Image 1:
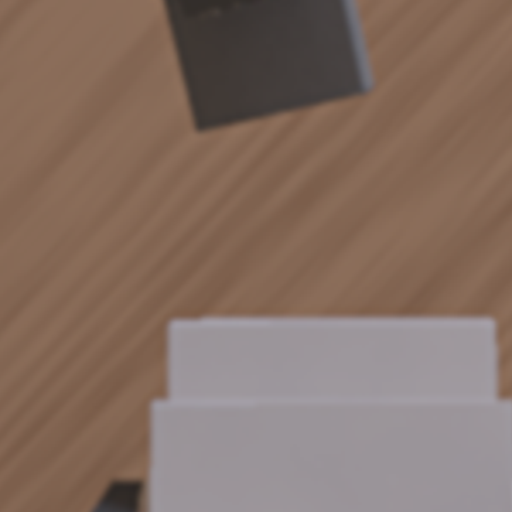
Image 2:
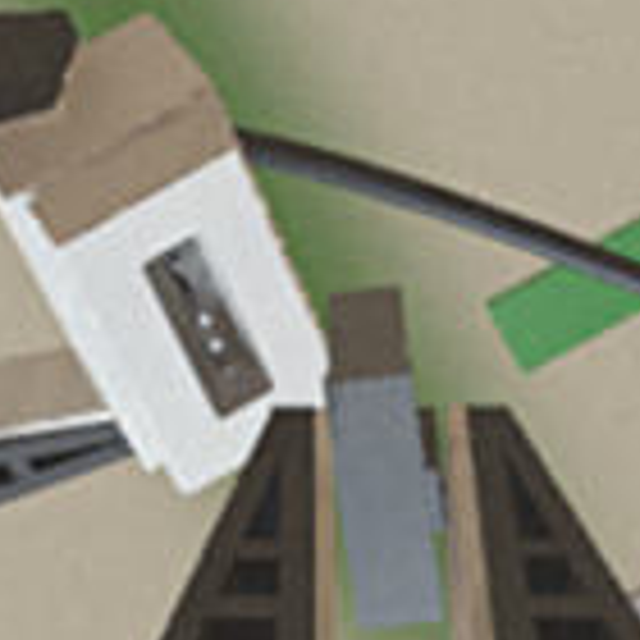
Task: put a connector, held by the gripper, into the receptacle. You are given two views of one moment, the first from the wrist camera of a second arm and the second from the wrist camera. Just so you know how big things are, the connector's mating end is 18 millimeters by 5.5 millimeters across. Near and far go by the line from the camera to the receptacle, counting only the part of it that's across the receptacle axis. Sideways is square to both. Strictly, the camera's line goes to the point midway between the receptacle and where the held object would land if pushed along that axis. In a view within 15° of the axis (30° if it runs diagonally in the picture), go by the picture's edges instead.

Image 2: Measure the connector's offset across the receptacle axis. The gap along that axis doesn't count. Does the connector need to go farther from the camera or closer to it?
Farther from the camera, by 2.9 mm.
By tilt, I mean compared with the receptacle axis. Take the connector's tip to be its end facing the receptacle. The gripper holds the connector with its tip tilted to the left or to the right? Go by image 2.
The tip is tilted to the right.
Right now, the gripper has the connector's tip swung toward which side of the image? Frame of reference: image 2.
Right
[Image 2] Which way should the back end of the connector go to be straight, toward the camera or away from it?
Away from the camera, by 17°.
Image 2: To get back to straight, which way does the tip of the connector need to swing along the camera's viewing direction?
Toward the camera
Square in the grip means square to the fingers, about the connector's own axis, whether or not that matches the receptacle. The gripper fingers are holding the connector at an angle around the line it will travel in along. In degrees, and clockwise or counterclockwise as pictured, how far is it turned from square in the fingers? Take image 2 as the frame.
7 degrees, counterclockwise
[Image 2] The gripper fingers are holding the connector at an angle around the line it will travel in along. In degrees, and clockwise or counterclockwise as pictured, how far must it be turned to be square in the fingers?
7 degrees, clockwise
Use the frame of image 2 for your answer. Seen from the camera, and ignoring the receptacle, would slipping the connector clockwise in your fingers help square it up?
Yes
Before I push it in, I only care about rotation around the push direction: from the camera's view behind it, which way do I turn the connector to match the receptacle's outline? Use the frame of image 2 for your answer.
Counterclockwise
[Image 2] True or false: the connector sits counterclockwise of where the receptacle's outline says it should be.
False.
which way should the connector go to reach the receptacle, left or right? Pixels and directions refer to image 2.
left
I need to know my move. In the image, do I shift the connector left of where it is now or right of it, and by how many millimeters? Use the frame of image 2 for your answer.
Left of it, 7.3 mm
